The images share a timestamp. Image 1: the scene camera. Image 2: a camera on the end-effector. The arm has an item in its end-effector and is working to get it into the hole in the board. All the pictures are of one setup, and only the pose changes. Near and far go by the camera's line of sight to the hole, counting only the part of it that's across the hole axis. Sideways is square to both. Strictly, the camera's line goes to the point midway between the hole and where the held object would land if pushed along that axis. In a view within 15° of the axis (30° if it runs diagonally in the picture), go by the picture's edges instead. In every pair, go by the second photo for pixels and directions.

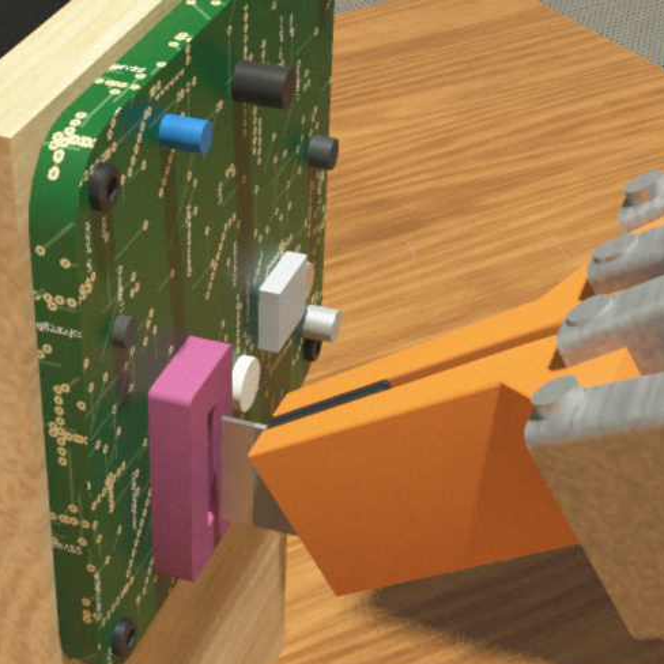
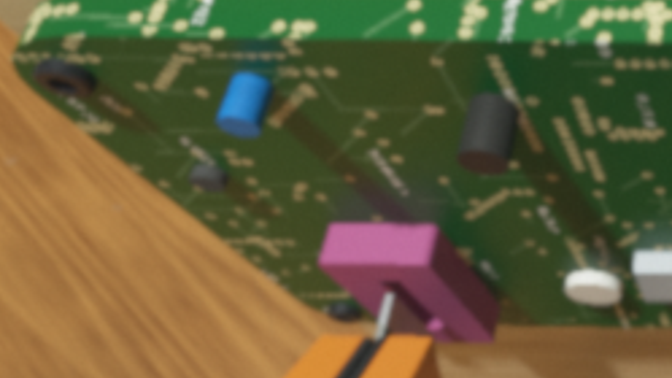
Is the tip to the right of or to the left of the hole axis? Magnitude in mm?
0 mm
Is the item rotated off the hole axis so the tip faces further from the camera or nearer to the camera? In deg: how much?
0°
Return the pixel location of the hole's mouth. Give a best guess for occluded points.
[414, 306]

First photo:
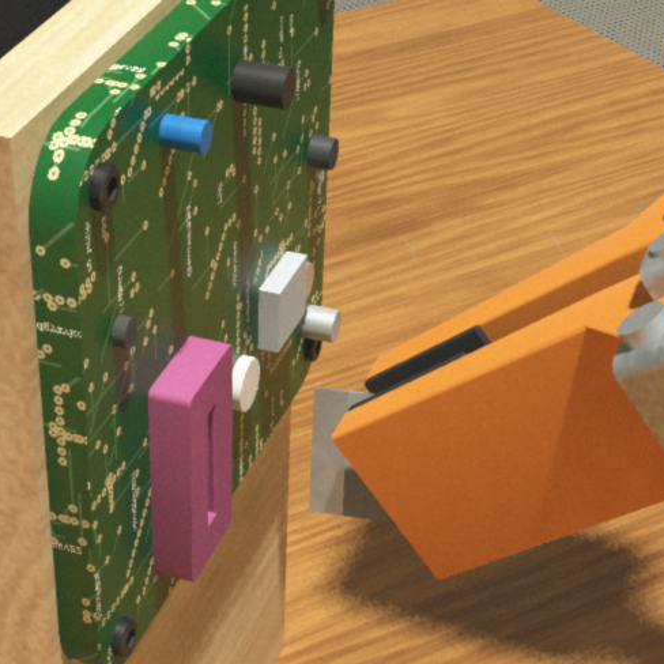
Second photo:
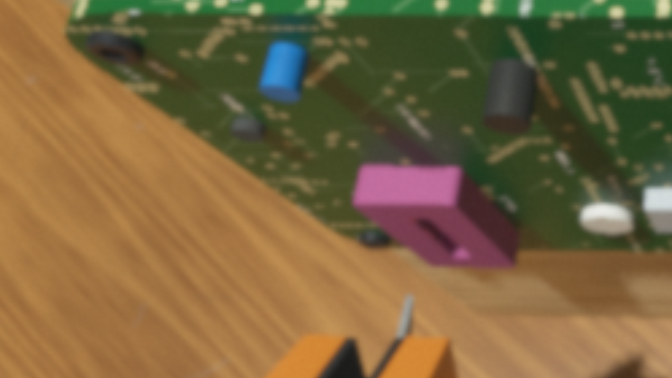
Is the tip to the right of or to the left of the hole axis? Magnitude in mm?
Left, 2 mm
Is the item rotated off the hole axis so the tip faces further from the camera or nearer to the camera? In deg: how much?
Further, 6°
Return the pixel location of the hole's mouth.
[441, 239]
